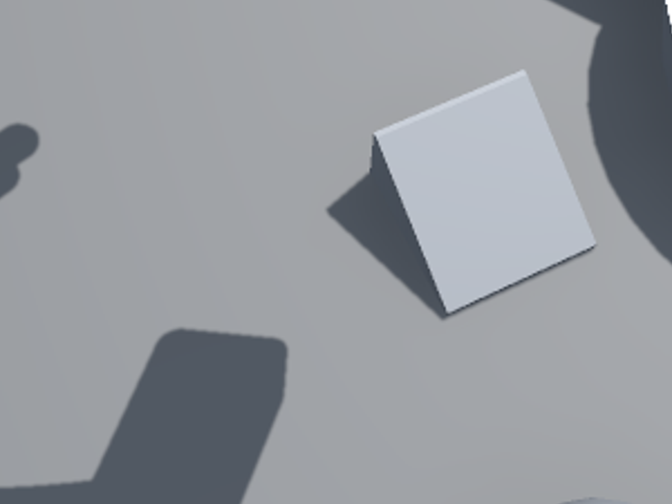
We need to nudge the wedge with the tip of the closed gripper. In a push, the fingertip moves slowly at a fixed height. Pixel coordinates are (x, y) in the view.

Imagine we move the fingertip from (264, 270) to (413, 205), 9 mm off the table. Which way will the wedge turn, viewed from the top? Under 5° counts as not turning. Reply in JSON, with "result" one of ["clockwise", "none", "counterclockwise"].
{"result": "none"}
